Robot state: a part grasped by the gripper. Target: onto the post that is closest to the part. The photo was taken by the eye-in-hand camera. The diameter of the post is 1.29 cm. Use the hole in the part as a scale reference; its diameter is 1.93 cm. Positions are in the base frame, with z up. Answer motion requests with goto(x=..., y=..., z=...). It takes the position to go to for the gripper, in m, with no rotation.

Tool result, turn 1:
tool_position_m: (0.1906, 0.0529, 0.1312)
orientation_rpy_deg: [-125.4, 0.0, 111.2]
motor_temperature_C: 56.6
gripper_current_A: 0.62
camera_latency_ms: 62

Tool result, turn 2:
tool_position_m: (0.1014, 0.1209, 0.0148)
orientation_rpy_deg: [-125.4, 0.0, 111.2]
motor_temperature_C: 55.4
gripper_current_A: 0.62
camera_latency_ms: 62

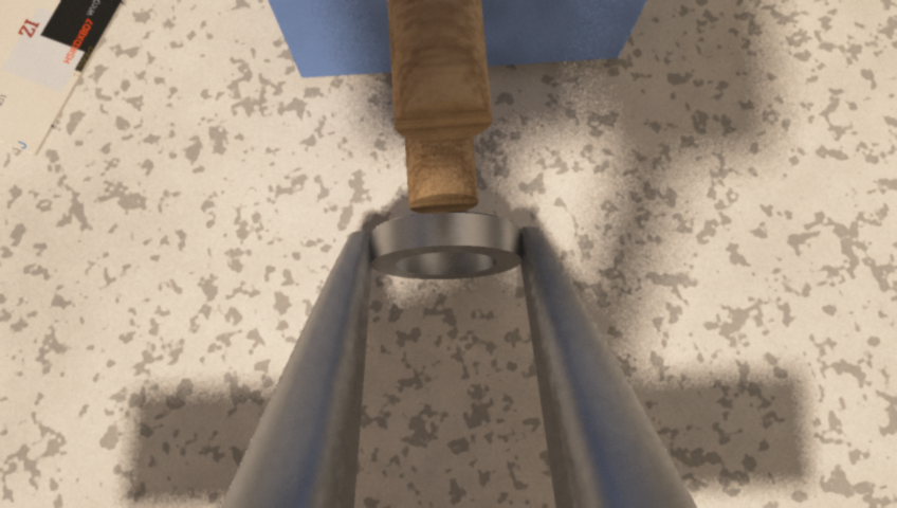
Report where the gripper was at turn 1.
(0.1906, 0.0529, 0.1312)

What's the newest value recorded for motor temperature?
55.4 C
